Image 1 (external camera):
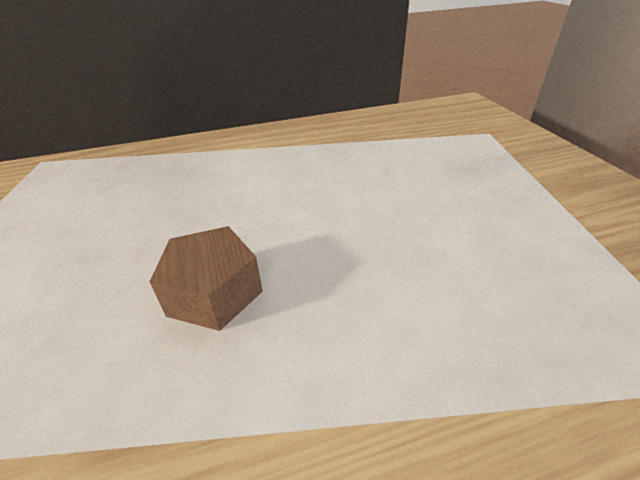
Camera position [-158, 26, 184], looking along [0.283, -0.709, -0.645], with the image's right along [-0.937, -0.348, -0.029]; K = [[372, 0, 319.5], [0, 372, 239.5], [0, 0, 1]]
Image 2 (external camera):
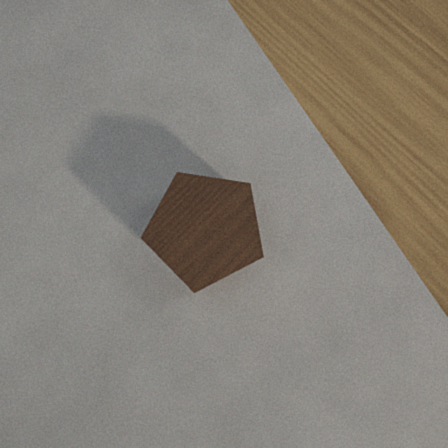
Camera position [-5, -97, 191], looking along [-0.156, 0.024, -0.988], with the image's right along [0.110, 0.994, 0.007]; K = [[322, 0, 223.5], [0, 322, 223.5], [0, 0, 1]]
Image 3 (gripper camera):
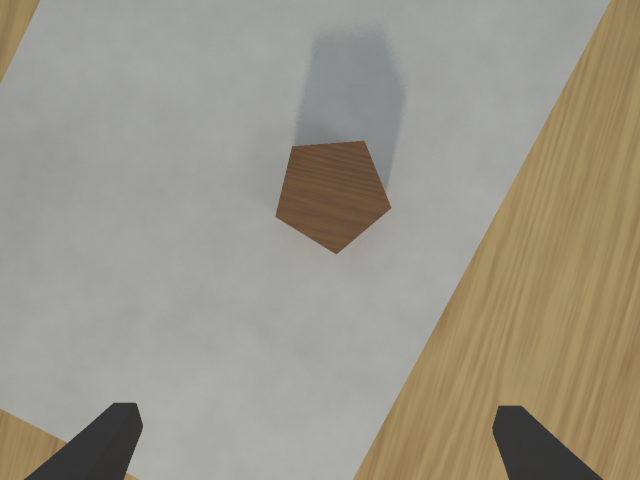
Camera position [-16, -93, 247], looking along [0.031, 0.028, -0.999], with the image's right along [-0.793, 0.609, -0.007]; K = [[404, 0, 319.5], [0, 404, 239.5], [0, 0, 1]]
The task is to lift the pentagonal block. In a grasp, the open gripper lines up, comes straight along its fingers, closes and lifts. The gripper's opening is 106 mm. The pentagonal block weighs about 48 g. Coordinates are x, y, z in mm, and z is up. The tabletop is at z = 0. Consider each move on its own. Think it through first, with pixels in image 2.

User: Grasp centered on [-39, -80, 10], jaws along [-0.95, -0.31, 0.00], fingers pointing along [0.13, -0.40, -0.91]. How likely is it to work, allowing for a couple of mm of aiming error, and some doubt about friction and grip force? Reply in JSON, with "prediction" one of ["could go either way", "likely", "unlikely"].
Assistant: Open fingertips: [207, 134] and [285, 300]
Their height above the table: 10 mm
Way in: clear.
The fingers overlap it by 23 mm from their tips.
Width at the pads: 42 mm
Once gripped, the pads press on it about 20° from head-on.
Weight: about 48 g
Center of mass: [206, 231]
The pads can hold that.
Answer: {"prediction": "likely"}

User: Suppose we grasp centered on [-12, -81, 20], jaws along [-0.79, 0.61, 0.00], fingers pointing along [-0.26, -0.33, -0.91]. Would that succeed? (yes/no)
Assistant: Open fingertips: [196, 348] and [299, 175]
Their height above the table: 20 mm
Way in: clear.
The fingers overlap it by 12 mm from their tips.
They meet a corner or a slope.
That's too steep for friction to hold.
Answer: no

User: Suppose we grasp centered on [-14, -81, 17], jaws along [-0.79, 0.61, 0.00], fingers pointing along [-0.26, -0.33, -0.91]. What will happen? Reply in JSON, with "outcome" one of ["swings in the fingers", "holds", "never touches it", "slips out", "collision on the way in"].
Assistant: Open fingertips: [197, 343] and [297, 174]
Their height above the table: 17 mm
Way in: clear.
The fingers overlap it by 15 mm from their tips.
They meet a corner or a slope.
That's too steep for friction to hold.
Answer: {"outcome": "slips out"}
